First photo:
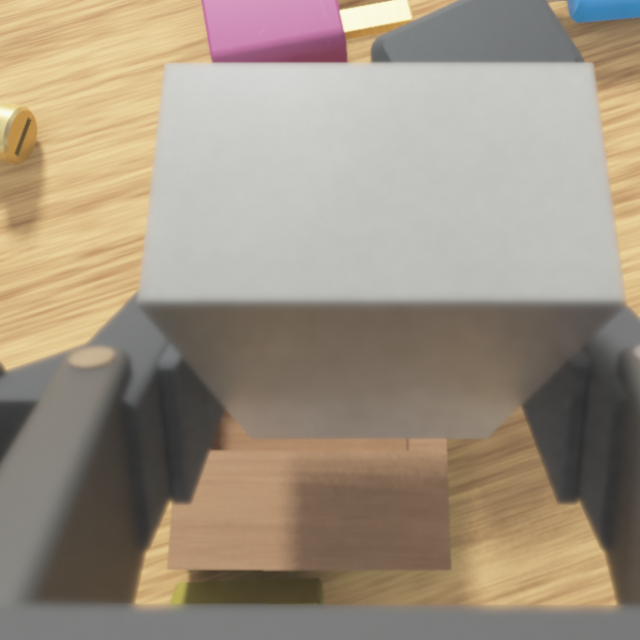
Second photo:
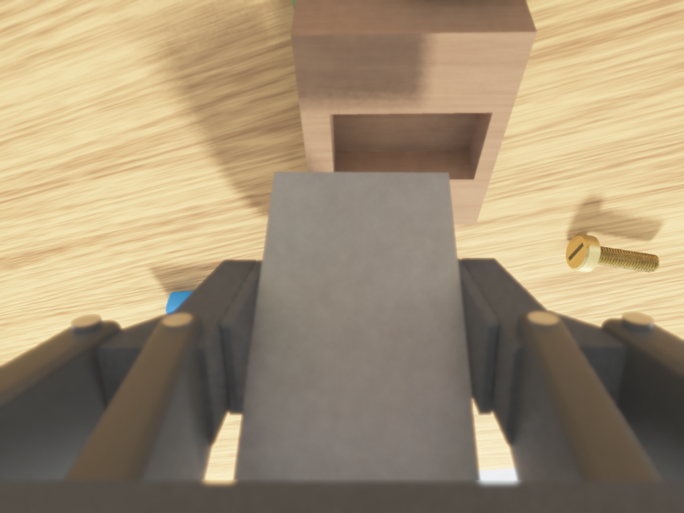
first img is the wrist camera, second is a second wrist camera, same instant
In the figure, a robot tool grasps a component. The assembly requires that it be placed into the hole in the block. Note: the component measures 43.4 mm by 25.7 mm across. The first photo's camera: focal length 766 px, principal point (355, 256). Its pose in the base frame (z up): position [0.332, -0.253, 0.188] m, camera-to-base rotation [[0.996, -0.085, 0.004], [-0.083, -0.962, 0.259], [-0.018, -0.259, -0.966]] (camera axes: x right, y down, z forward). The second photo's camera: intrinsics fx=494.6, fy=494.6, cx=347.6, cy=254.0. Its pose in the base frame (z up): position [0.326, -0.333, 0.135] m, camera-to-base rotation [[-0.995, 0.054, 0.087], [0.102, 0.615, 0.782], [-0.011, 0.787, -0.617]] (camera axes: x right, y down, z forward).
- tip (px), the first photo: (368, 370)
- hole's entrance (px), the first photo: (305, 387)
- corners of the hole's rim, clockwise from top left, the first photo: (207, 328), (406, 327), (409, 450), (199, 450)
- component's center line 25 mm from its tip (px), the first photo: (370, 333)
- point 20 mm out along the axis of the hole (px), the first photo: (297, 370)
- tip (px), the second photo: (361, 202)
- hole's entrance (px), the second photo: (407, 149)
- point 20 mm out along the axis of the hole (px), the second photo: (411, 201)
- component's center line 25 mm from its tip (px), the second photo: (359, 284)
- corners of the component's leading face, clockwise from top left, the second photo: (274, 170), (448, 171), (435, 230), (287, 228)
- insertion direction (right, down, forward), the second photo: [0.01, -0.83, 0.56]
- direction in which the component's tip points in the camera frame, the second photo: [0.03, -0.85, 0.52]
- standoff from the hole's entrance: 20.3 mm
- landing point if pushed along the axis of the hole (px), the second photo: (360, 149)
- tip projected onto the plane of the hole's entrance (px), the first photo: (368, 387)

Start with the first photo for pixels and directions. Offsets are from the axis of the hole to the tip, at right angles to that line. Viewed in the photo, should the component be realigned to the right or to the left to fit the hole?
Left

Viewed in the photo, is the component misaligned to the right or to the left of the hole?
Right

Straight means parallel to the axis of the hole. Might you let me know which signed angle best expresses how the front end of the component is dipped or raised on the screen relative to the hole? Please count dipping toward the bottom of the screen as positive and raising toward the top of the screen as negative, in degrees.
+3°

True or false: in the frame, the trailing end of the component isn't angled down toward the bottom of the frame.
True

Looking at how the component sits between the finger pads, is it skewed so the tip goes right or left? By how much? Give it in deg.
1° left

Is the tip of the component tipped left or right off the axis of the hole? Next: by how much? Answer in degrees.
1° left

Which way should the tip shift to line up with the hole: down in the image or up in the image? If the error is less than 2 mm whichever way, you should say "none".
none
